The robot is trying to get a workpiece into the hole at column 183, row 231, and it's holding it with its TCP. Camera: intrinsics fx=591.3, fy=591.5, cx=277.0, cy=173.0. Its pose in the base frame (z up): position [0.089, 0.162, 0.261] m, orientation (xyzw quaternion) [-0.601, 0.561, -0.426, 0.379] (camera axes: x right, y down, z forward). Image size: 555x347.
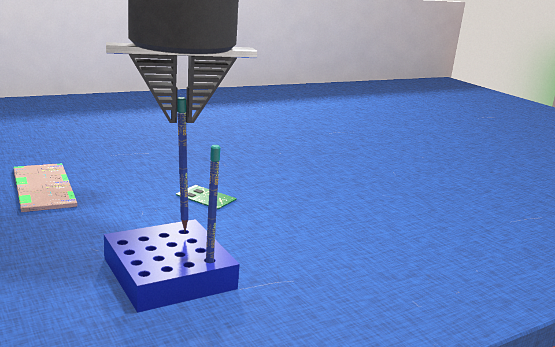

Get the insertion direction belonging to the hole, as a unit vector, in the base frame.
[0.00, 0.00, -1.00]
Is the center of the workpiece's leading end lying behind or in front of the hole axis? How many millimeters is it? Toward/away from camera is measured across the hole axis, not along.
in front, 9 mm
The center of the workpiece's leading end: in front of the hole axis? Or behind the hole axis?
in front
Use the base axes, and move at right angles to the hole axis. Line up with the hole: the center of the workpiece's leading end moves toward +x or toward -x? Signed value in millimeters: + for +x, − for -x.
+8
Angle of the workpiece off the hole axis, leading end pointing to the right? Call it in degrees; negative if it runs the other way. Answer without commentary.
+3
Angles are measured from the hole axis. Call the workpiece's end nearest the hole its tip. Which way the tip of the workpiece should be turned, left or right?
It should be turned to the left.
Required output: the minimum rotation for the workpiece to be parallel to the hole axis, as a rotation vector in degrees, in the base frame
[3, 1, 0]
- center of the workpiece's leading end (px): [185, 232]
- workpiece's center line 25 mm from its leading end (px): [184, 206]
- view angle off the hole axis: 63 degrees
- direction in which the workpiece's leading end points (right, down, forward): [-0.03, 0.93, 0.37]
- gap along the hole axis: 4 mm
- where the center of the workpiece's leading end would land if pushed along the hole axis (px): [184, 236]
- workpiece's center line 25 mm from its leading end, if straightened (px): [186, 206]
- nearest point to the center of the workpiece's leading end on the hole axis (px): [183, 228]
